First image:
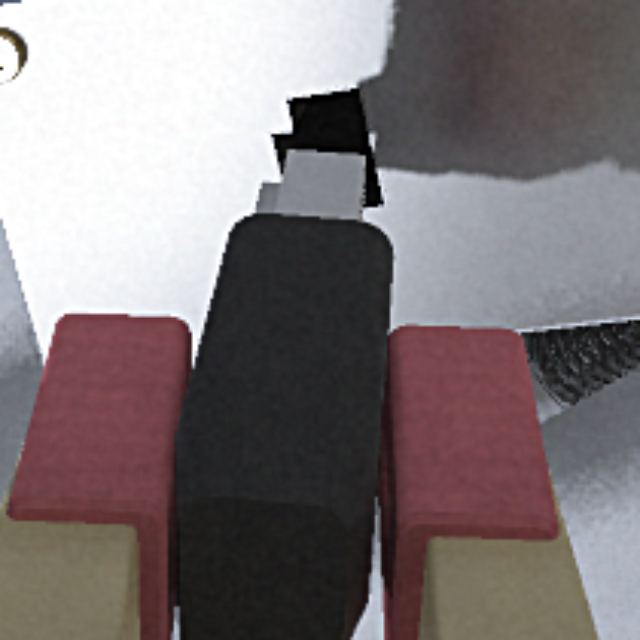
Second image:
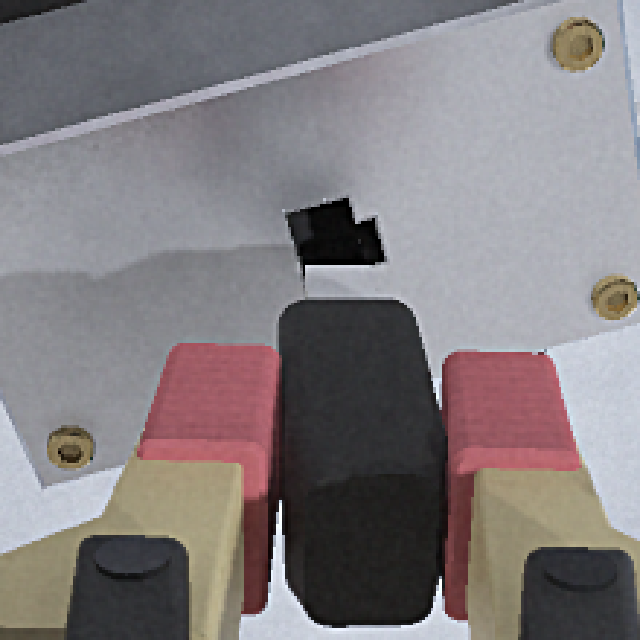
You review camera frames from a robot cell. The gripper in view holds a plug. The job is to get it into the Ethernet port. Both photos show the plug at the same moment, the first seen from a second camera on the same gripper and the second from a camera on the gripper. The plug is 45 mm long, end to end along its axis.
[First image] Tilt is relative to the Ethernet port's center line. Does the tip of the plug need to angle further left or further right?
Further right
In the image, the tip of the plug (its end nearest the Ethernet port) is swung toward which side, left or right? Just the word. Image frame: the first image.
left
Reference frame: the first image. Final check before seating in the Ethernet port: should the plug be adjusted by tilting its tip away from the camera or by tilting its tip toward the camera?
It should be adjusted by tilting its tip 5° away from the camera.
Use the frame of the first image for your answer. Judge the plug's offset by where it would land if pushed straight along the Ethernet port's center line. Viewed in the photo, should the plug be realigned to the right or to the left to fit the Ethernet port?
Left
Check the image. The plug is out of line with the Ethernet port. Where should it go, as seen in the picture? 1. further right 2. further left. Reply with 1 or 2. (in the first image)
2
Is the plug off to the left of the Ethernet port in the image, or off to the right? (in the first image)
It's off to the right.
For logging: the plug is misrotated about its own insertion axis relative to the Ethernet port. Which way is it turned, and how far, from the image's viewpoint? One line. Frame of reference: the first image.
clockwise 15 degrees
